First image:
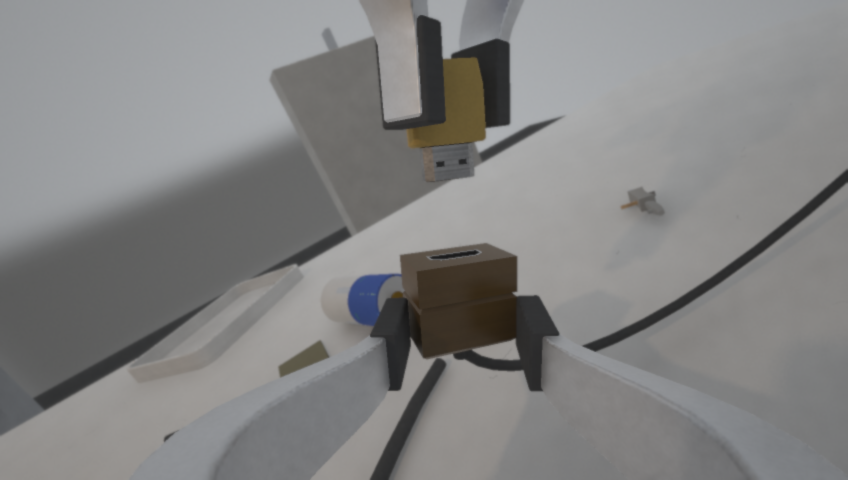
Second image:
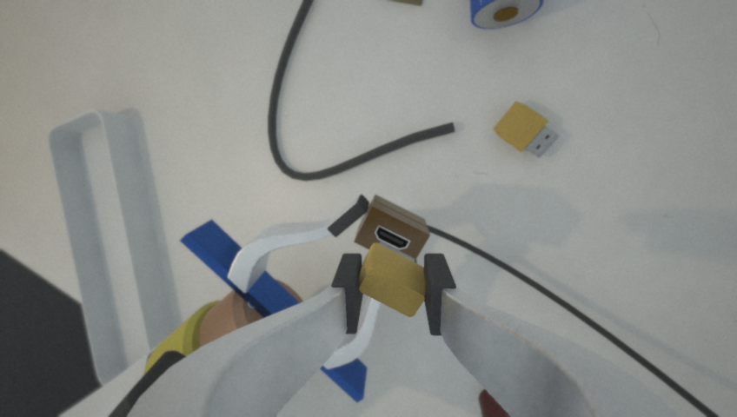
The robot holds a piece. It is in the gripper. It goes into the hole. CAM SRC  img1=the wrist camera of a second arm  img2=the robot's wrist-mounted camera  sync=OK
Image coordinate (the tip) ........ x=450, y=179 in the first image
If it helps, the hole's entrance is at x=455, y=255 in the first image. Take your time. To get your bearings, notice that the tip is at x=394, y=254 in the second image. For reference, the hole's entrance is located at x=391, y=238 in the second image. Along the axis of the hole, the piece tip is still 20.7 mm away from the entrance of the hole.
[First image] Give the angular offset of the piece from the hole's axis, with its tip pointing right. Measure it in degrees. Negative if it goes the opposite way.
2

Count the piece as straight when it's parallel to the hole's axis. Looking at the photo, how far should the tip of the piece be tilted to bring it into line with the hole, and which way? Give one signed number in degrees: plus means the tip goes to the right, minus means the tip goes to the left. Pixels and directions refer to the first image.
-2°

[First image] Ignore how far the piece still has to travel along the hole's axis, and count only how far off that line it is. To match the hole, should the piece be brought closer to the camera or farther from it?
Closer

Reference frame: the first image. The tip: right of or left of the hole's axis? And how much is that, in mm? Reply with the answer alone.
Left, 0.5 mm

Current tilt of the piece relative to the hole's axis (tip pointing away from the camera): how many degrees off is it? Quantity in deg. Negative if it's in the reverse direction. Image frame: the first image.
1

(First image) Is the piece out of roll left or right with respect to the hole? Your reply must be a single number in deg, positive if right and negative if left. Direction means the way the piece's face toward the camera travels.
-1
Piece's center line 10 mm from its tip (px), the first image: x=446, y=140
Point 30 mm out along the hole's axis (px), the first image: x=450, y=142
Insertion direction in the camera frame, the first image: [0.07, 0.97, 0.24]
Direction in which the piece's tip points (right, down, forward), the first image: [0.10, 0.96, 0.25]
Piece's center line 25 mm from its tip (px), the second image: x=392, y=287
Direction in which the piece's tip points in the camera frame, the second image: [0.10, -0.27, 0.96]
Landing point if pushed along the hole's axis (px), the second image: x=394, y=235
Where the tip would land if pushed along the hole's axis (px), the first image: x=453, y=253

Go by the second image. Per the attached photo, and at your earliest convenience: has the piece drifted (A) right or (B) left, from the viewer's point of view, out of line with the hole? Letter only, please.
A

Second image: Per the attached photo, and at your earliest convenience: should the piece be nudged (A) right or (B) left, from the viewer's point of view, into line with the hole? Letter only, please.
B
